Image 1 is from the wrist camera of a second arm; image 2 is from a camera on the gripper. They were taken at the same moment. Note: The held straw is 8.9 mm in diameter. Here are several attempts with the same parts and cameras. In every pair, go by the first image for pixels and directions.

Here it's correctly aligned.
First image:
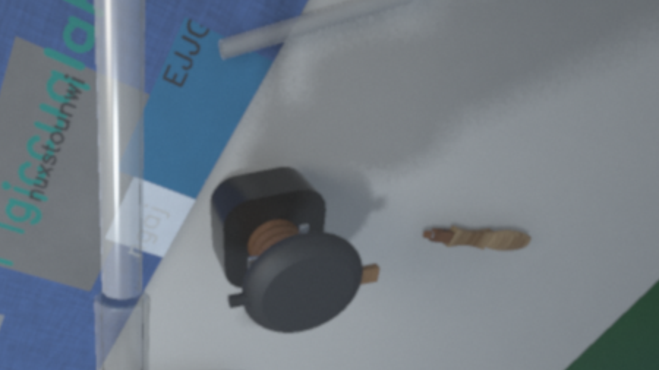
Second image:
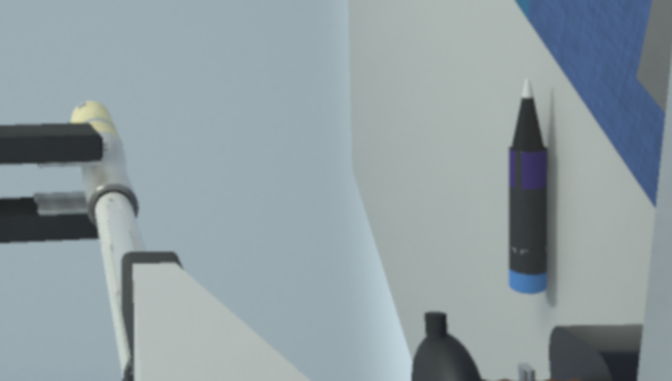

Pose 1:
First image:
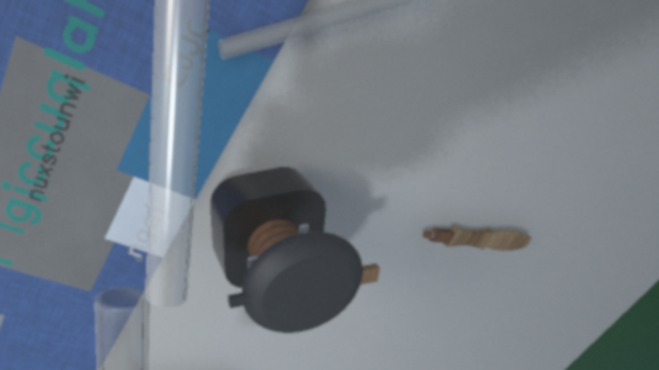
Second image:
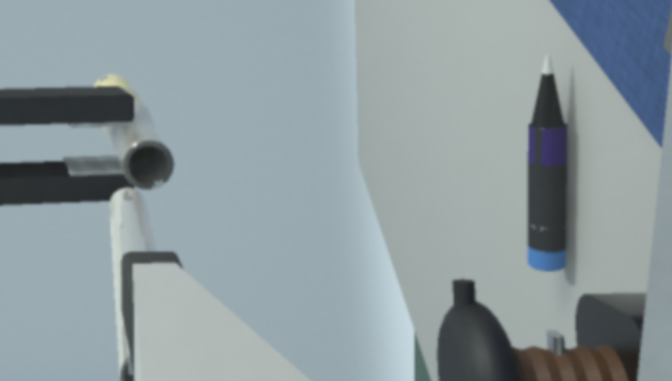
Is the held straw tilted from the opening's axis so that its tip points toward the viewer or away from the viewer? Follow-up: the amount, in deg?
away, 2°
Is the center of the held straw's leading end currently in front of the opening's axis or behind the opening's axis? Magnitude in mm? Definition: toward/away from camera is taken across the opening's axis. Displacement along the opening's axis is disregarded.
in front, 4.7 mm
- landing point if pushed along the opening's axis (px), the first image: (165, 307)

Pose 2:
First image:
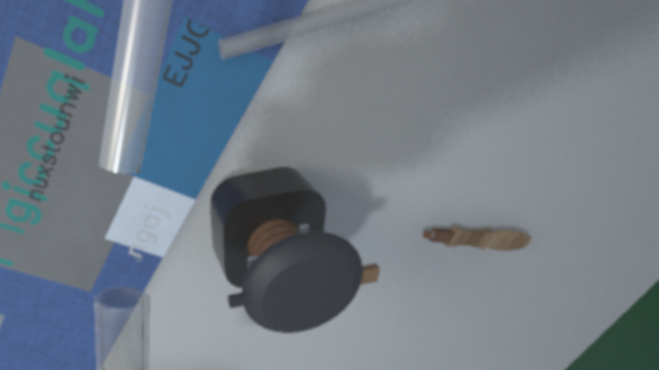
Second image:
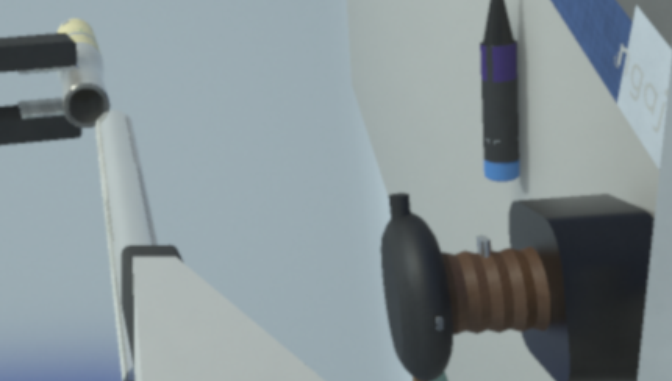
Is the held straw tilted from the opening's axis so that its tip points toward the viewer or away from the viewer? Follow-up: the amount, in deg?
away, 1°
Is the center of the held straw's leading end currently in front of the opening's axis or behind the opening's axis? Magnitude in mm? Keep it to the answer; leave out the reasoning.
behind, 5.6 mm
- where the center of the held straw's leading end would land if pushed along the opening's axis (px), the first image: (120, 286)

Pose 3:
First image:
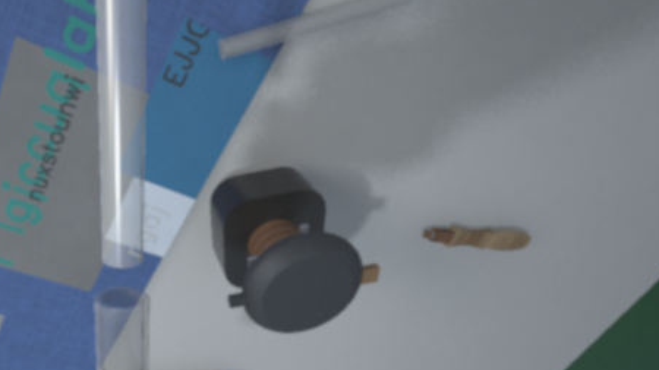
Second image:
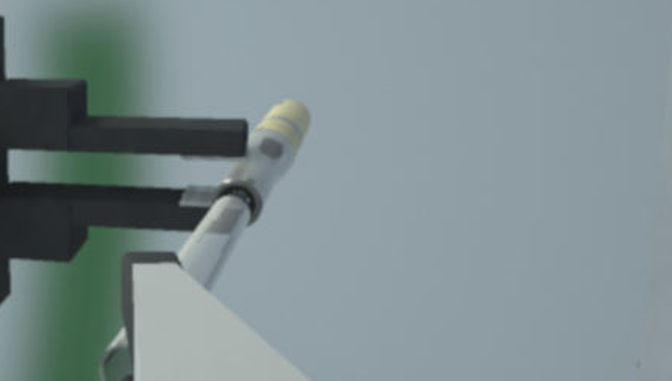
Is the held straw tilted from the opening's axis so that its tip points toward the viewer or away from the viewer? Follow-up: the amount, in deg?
0°
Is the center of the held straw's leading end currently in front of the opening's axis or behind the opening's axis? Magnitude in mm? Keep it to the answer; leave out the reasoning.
behind, 0.1 mm
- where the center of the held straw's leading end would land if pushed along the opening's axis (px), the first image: (123, 296)

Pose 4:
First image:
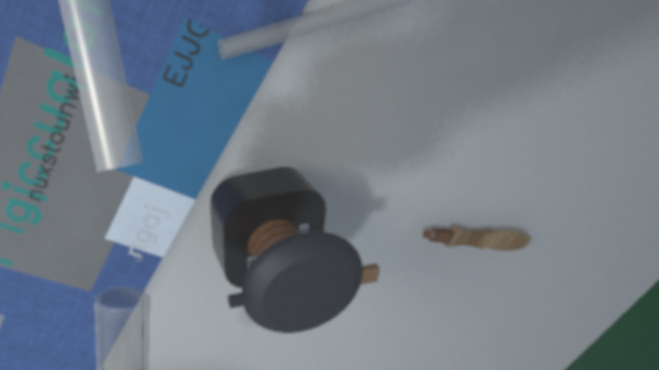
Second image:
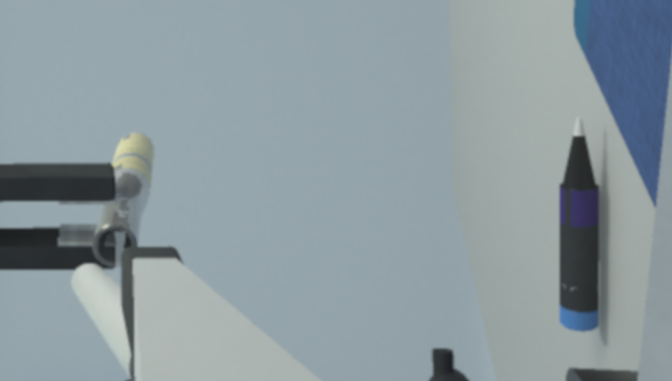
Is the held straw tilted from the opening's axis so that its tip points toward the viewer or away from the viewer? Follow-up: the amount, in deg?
toward, 12°
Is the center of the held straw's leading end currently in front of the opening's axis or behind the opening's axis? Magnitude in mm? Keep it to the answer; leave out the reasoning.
in front, 4.2 mm
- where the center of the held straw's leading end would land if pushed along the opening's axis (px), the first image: (121, 305)

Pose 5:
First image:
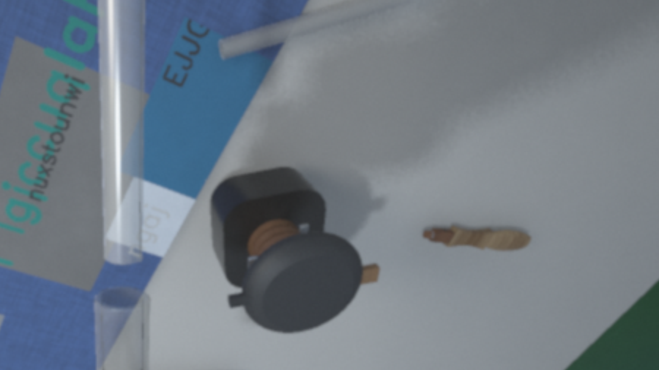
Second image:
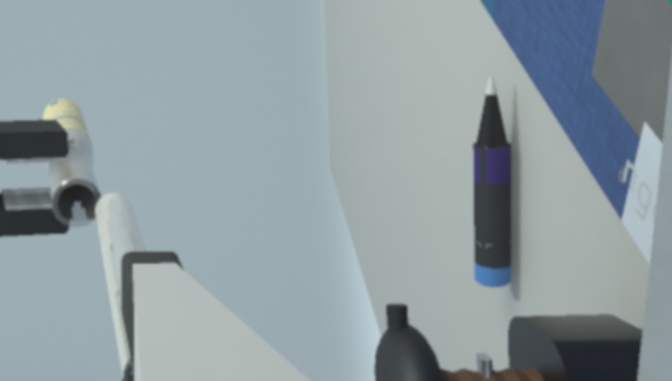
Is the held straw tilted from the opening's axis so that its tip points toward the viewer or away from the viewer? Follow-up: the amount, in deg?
away, 1°
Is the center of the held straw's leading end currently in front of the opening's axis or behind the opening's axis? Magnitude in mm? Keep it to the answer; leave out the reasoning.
behind, 8.7 mm
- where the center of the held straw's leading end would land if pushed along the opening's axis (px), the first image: (123, 281)
